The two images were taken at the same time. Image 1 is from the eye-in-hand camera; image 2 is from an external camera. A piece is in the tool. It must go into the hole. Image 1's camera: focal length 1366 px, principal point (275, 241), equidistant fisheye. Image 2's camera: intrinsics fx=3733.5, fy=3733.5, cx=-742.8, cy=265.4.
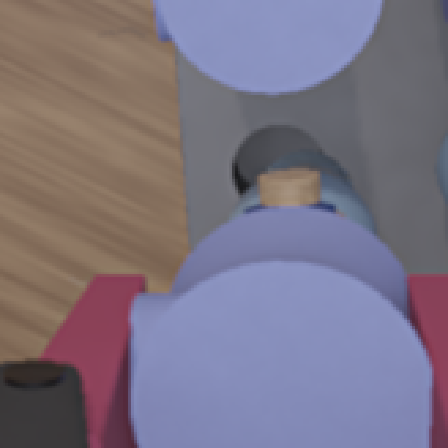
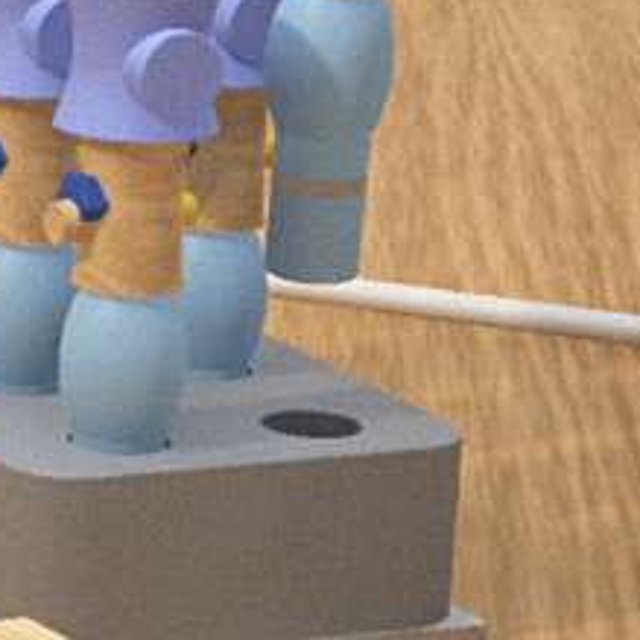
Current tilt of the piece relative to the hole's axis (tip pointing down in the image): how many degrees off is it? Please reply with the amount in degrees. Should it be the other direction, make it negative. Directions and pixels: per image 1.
0

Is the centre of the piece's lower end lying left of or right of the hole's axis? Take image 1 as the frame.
right

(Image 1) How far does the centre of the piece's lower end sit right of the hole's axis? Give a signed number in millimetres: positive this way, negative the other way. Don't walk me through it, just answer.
3.6

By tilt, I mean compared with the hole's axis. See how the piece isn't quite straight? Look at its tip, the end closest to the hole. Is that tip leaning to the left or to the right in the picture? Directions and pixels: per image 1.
Right

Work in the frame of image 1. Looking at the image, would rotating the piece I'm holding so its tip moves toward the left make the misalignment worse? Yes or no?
No
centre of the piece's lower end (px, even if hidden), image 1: (306, 198)
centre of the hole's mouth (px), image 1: (279, 171)
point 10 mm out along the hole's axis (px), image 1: (280, 181)
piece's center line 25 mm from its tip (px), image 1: (302, 233)
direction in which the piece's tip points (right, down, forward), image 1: [0.04, -0.21, 0.98]
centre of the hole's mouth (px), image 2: (311, 424)
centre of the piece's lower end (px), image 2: (310, 272)
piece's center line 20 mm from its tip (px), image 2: (321, 147)
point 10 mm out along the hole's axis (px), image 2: (315, 362)
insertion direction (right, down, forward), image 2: [0.00, 0.97, 0.24]
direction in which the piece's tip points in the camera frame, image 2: [0.00, 0.96, 0.29]
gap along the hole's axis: 23.5 mm
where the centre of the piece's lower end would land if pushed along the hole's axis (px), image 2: (301, 418)
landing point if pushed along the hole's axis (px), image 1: (301, 171)

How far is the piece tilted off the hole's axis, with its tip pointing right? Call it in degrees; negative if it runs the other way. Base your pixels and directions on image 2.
-1
